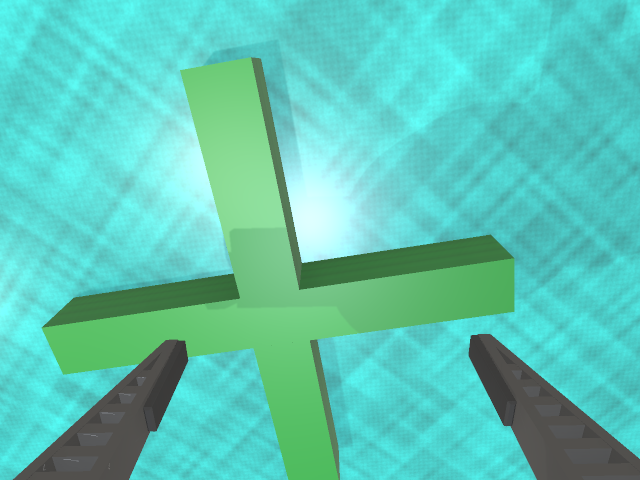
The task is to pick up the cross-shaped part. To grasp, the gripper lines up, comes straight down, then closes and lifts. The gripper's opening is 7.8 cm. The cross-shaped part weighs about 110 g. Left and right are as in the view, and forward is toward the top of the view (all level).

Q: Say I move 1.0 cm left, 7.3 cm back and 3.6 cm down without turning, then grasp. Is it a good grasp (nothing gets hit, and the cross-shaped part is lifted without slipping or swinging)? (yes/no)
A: yes

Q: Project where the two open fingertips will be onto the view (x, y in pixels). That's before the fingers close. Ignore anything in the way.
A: [206, 445] and [394, 442]
